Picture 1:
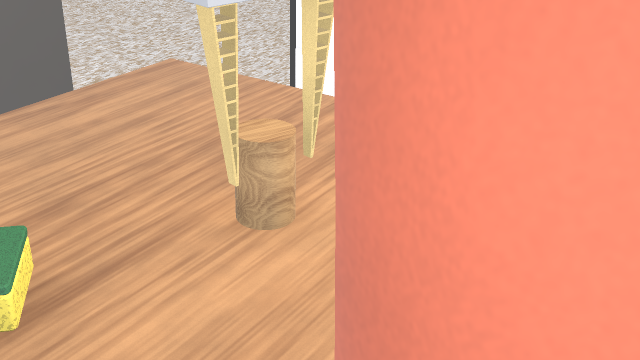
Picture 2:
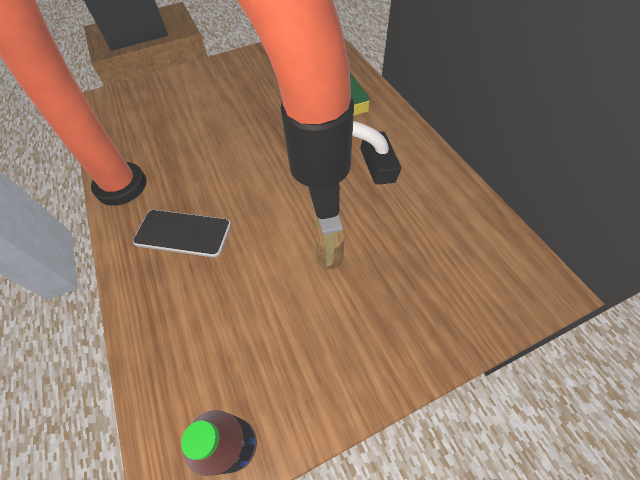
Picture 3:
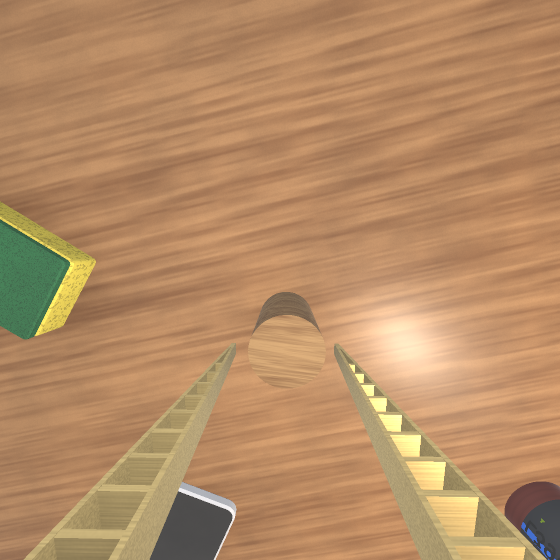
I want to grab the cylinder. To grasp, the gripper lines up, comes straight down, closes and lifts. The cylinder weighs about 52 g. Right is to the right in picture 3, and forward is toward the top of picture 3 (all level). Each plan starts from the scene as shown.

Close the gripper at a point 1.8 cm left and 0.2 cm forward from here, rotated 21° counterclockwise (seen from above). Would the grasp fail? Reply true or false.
true

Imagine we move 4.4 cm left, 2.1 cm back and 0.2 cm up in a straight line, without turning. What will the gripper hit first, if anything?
The cylinder

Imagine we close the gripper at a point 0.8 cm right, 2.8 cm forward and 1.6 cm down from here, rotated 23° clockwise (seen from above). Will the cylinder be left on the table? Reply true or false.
true
